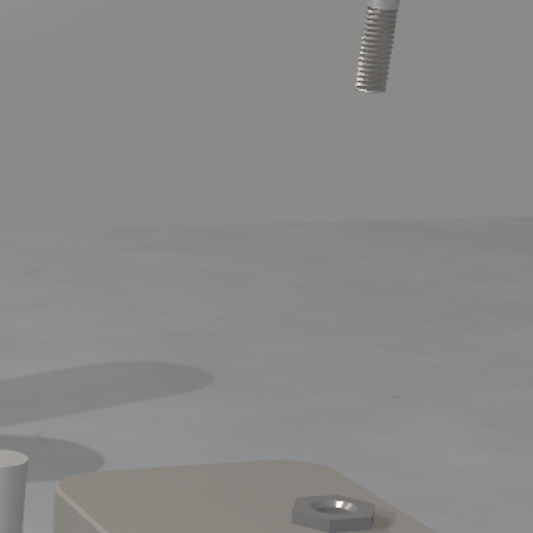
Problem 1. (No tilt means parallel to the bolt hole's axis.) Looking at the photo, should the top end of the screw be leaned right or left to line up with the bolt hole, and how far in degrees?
Left, 4°
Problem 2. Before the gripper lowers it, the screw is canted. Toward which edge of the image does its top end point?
Right
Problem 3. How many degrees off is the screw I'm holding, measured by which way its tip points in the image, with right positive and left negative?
-4°
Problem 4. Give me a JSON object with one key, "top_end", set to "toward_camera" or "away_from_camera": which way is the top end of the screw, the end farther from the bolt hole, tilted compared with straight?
{"top_end": "toward_camera"}
